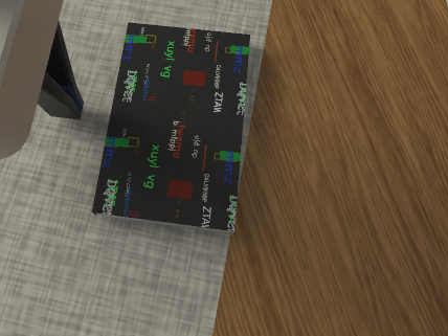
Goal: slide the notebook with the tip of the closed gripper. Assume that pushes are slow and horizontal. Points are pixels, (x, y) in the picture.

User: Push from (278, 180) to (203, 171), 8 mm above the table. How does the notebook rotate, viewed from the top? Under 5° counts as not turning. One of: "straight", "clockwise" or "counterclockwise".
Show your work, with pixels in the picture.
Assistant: In the picture, it goes mostly left.
The center of mass is at (176, 120).
The push's line passes below the center of mass.
Pushing left, below the center of mass, turns it clockwise.
Answer: clockwise
